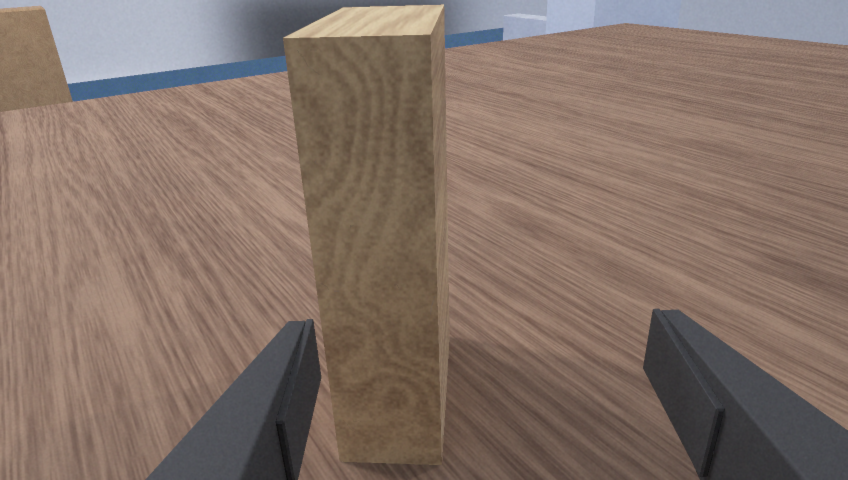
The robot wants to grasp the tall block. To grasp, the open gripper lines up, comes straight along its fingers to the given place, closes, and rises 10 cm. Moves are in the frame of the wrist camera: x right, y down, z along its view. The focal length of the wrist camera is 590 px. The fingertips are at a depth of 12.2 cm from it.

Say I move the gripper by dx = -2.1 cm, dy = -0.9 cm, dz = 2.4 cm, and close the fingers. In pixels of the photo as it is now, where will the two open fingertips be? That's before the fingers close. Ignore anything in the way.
(250, 292) and (525, 284)

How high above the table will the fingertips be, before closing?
5.7 cm

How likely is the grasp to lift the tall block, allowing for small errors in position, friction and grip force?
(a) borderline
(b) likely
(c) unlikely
a

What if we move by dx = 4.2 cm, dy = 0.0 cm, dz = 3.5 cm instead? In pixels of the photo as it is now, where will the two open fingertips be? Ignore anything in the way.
(497, 324) and (754, 316)

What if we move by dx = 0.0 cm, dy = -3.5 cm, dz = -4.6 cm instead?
(255, 145) and (780, 127)

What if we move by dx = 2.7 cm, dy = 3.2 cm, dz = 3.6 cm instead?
(443, 441) and (697, 434)
